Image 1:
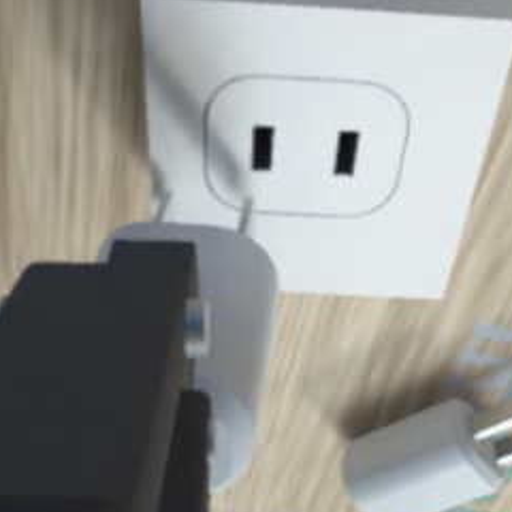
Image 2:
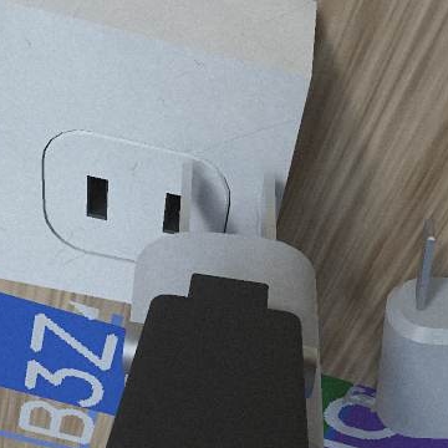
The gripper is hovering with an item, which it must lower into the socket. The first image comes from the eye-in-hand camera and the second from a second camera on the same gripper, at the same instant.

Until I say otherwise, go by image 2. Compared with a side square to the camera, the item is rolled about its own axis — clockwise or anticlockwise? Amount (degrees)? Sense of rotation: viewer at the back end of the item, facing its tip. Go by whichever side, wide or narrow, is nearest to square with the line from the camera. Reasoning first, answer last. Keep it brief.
Across its tip, its midline runs from (182, 176) to (272, 185)
Square to the camera, that would run from (182, 178) to (272, 183)
So it's rolled about 4° clockwise
=> 4° clockwise
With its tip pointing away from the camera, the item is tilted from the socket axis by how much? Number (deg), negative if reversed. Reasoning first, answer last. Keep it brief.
Tip at (227, 180)
10 mm back along its center line: (226, 228)
If it were straight, that would be at (220, 220)
The difference has a component of 7.2 px further from the camera
At about 5.37 px/mm, that's 7.2 / 5.37 = 1.3 mm
Its back end leans asin(1.3 / 10) = 7° that way, so its tip points nearer to the camera
=> -7
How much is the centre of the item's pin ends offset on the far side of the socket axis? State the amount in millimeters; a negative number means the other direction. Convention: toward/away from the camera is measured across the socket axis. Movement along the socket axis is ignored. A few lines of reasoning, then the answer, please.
Image 2: tip at (227, 180), socket at (136, 206)
Image 1: tip at (210, 210), socket at (304, 151)
Let g be the gap along the axis, d the offset away from image 2's camera, and s the offset to the right in image 2
s ≈ 13.2 mm
In image 2 it looks -8.4 mm out along the axis: 0.62 g + 0.79 d - 0.06 s = -8.4
In image 1 it looks 8.4 mm out along the axis: 0.58 g - 0.8 d - 0.16 s = 8.4
Solving: g = 2.3 mm, d = -11.5 mm
=> -11.5
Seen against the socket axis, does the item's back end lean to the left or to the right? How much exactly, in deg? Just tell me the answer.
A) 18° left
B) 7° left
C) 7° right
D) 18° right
C
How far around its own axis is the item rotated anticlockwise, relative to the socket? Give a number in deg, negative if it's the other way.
3
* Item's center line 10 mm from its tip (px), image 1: (199, 245)
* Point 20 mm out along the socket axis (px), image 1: (307, 239)
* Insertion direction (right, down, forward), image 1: [-0.01, -0.79, 0.61]
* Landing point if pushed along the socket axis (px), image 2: (228, 172)
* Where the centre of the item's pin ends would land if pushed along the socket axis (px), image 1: (210, 201)
